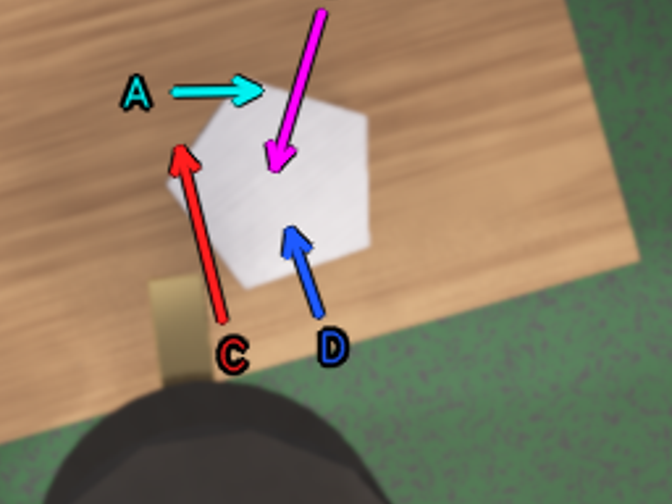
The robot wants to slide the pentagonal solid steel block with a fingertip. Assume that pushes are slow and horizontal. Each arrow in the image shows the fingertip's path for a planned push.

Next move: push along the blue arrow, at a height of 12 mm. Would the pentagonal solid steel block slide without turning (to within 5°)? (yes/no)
yes
